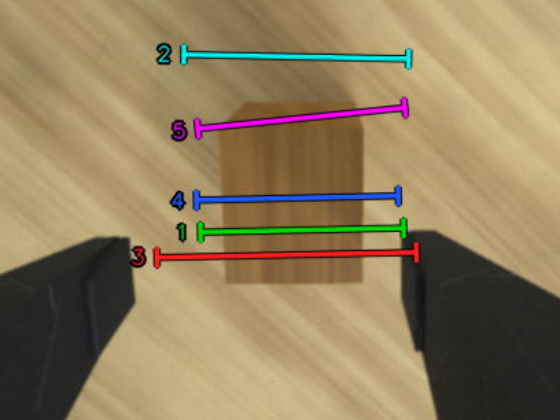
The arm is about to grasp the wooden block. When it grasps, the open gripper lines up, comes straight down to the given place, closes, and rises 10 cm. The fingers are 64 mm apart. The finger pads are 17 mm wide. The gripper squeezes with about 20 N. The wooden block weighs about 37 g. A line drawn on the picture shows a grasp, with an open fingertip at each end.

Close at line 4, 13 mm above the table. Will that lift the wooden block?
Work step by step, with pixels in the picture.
Open fingertips: [196, 200] and [398, 195]
Way in: clear.
The fingers overlap it by 27 mm from their tips.
Width at the pads: 36 mm
Once gripped, the pads press on it head-on.
Weight: about 37 g
Center of mass: [297, 182], 8 mm horizontally from the middle of where it's gripped
The pads can hold that.
Answer: Yes
